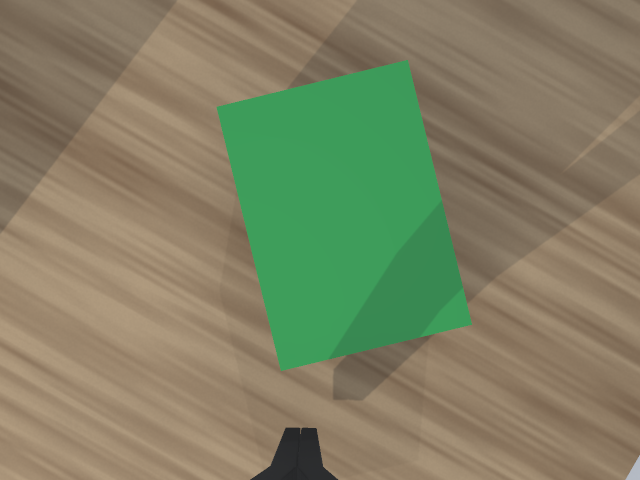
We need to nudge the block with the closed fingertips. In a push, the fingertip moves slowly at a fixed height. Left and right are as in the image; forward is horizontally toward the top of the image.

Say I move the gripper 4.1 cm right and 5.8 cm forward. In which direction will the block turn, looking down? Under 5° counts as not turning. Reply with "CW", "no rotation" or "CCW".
CCW
